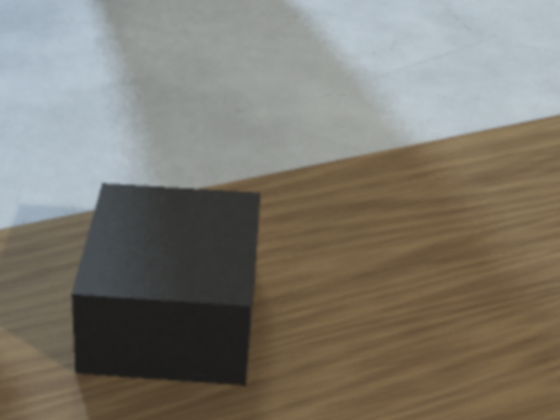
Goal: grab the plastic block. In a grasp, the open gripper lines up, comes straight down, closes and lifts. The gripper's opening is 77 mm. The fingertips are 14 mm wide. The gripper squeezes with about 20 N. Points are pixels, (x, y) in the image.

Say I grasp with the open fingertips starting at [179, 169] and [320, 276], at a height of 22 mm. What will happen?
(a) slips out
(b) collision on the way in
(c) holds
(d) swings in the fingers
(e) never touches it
a
